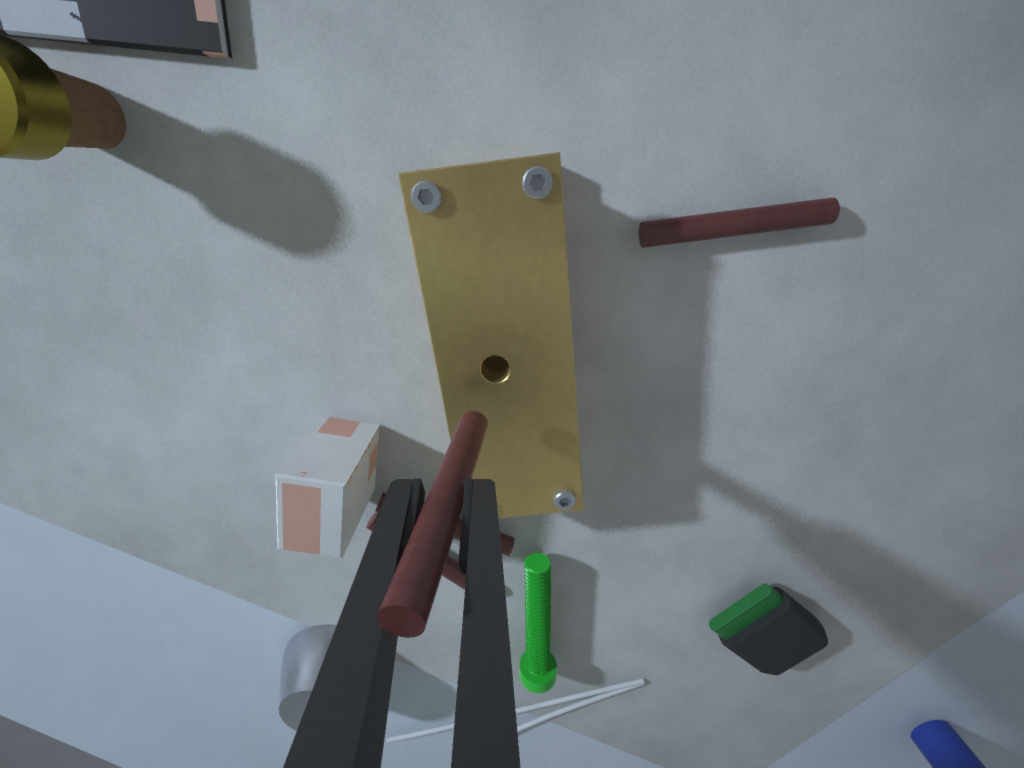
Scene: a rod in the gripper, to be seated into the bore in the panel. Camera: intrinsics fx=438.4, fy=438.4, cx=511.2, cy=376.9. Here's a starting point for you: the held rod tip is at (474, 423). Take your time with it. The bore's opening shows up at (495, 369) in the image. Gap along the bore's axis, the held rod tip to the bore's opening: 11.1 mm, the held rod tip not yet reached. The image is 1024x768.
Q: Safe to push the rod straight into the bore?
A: Not yet. Tilt the rod's back end 6.7° right and 5.8° toward the camera, pivoting on its tip. Move the rod 4 mm right and 10 mm toward the camera. Then push it straight in.
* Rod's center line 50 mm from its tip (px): (403, 616)
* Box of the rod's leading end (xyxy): [460, 410, 488, 434]
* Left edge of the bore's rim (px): (480, 367)
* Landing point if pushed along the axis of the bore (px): (477, 403)
